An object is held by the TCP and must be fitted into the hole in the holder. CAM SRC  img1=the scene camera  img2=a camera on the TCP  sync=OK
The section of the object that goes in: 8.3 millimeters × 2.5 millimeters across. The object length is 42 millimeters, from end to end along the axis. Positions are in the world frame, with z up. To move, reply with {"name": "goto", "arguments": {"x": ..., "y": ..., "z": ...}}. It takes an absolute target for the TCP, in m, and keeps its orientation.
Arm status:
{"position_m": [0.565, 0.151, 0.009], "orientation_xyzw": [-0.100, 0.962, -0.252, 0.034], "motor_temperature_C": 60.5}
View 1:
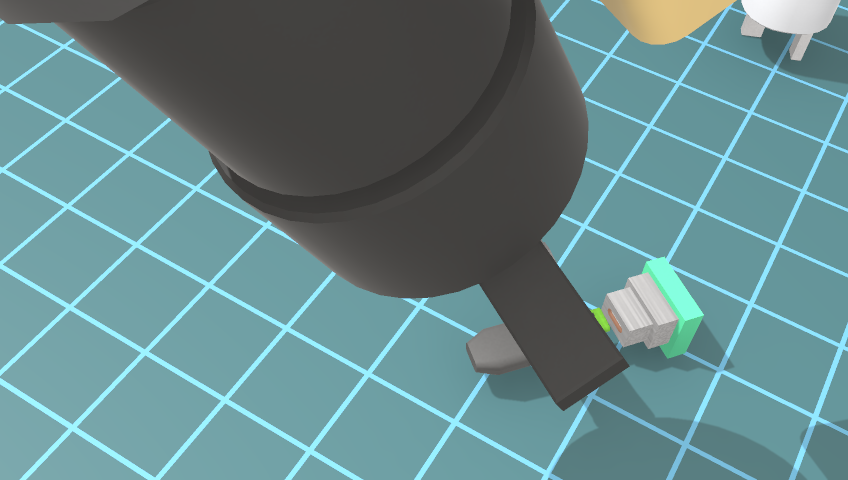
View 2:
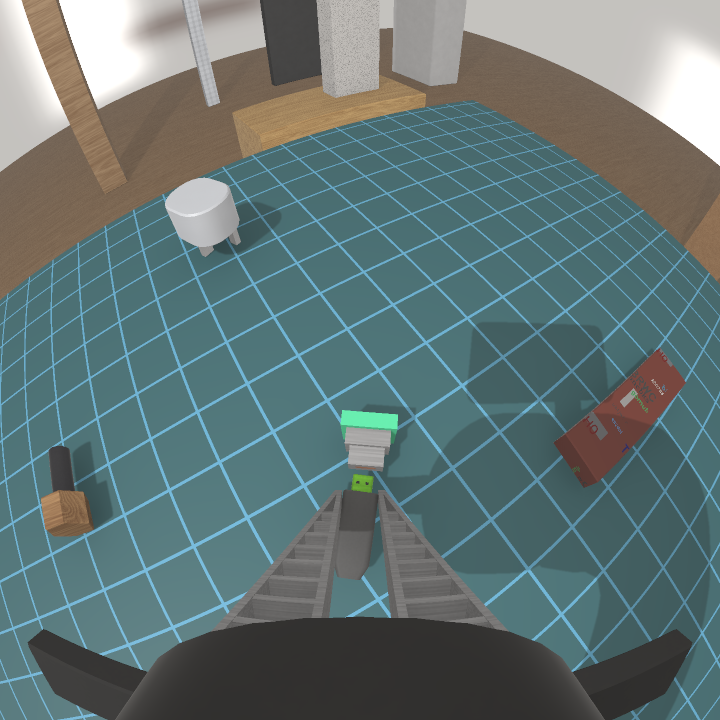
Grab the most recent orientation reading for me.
[-0.100, 0.962, -0.252, 0.034]
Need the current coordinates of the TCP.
[0.565, 0.151, 0.009]
